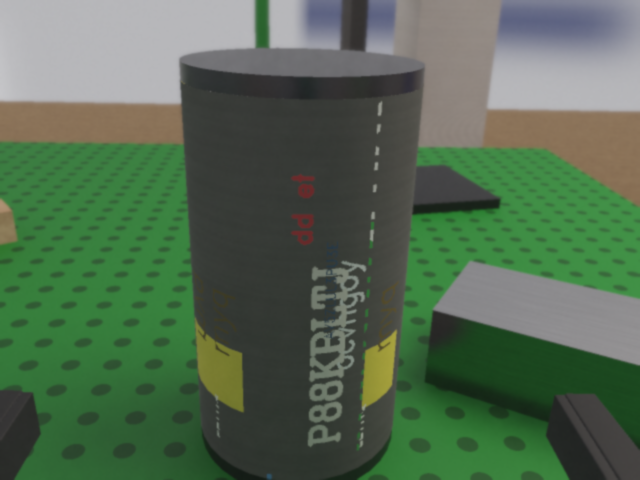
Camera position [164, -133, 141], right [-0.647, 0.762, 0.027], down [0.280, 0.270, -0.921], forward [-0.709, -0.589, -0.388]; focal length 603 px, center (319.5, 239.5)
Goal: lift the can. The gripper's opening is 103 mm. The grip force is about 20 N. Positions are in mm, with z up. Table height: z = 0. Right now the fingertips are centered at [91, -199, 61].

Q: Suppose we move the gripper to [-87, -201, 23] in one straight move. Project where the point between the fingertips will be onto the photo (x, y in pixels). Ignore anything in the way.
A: [567, 285]

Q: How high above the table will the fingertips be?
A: 23 mm

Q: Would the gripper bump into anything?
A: Yes.

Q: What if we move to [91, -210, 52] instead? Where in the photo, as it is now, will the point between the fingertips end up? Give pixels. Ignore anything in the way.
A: [259, 425]

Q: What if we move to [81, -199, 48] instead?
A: [324, 441]

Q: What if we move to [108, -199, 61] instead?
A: [232, 460]

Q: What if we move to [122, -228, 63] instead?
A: [75, 417]
